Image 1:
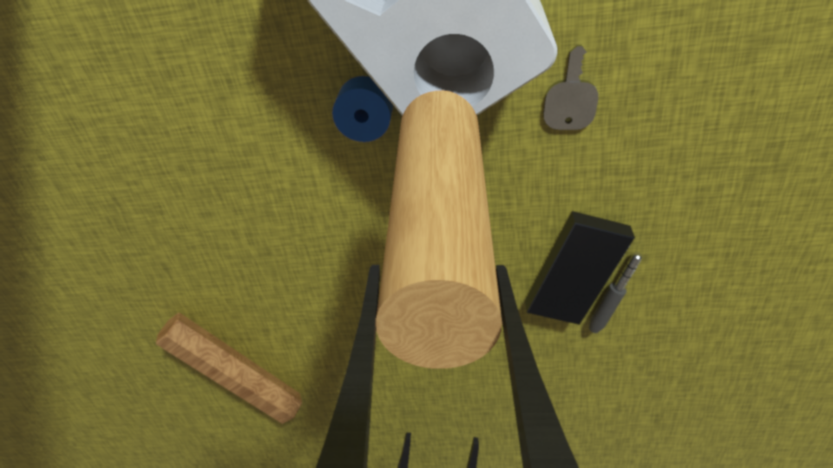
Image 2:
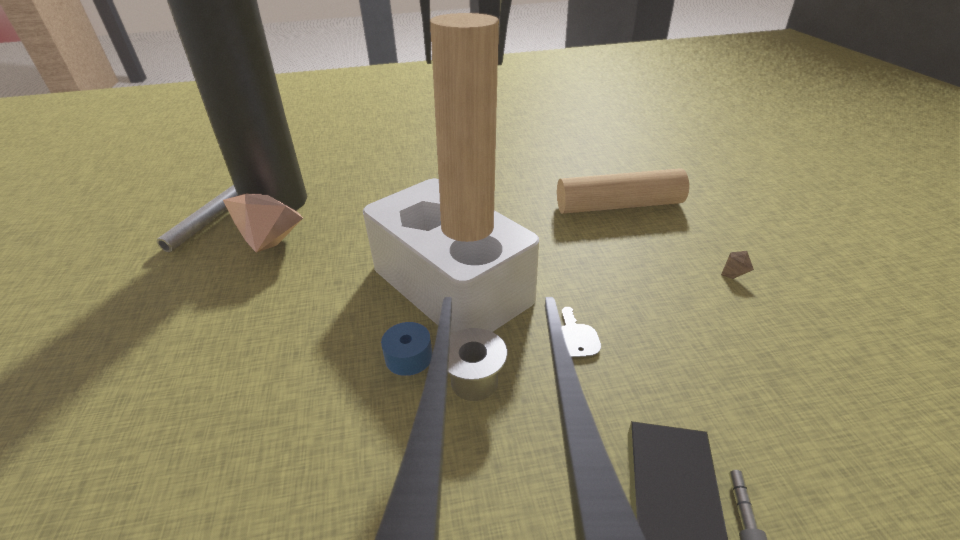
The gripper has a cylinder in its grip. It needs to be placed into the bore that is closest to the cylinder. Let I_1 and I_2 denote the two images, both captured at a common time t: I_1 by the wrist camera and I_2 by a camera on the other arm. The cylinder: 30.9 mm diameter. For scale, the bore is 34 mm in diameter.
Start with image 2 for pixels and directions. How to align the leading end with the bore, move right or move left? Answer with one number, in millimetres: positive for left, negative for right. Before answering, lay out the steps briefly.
Leading end at (467, 226), bore at (476, 248)
Gap along the axis ≈ 25.2 mm
Pushed straight in, it lands at (469, 260)
Its miss has a component of 7.3 px left
Scale that way ≈ 1.6 px/mm
Offset = 7.3 / 1.6 = 4.6 mm
Final answer: -4.6

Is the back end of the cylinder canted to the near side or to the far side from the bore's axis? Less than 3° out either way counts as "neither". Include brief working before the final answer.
If it were straight, the cylinder would be seen about 56° from end-on
It's seen about 57° from end-on
Its back end leans 57 - 56 = 1° to the far side, so its leading end points to the near side
Final answer: neither

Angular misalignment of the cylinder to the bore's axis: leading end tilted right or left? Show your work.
Leading end at (467, 226)
50 mm back along its center line: (466, 146)
If it were straight, that would be at (463, 146)
The difference has a component of 3.1 px right
At about 1.91 px/mm, that's 3.1 / 1.91 = 1.6 mm
Its back end leans asin(1.6 / 50) = 2° that way, so its leading end points left
Final answer: Left

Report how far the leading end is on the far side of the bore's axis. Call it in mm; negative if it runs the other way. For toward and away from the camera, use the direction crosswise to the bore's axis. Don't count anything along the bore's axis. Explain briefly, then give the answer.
Image 2: leading end at (467, 226), bore at (476, 248)
Image 1: leading end at (439, 127), bore at (453, 74)
Let g be the gap along the axis, d the offset away from image 2's camera, and s the offset to the right in image 2
s ≈ -4.6 mm
In image 2 it looks 13.1 mm out along the axis: 0.81 g + 0.59 d + 0.01 s = 13.1
In image 1 it looks 20.6 mm out along the axis: 0.38 g - 0.93 d + 0.02 s = 20.6
Solving: g = 25.0 mm, d = -12.0 mm
Final answer: -12.0
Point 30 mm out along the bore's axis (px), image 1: (452, 104)
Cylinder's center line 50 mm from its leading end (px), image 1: (439, 194)
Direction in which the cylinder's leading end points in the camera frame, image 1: [0.03, -0.60, 0.80]
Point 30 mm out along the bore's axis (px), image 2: (474, 208)
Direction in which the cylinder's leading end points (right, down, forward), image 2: [0.00, 0.79, 0.61]
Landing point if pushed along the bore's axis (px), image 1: (441, 100)

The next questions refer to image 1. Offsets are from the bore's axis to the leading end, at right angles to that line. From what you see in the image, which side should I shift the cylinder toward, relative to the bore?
The right

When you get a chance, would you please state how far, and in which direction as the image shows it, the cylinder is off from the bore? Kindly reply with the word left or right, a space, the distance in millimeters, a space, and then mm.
left 4.6 mm
